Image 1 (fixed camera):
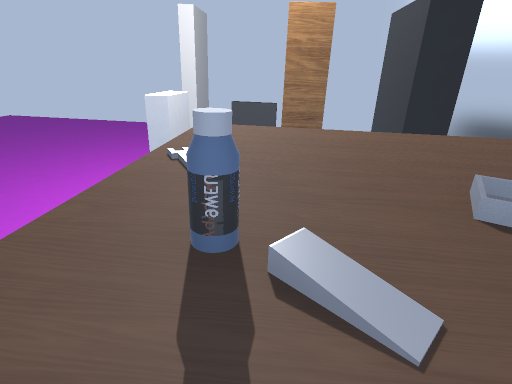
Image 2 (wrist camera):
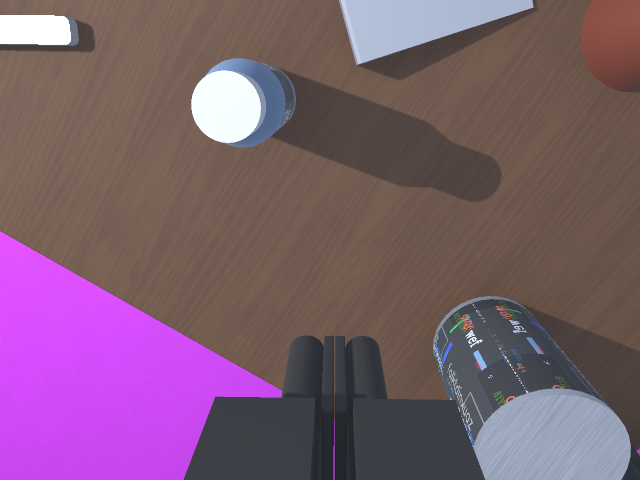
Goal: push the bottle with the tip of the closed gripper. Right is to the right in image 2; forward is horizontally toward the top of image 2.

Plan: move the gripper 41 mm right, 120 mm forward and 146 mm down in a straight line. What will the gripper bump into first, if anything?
Nothing
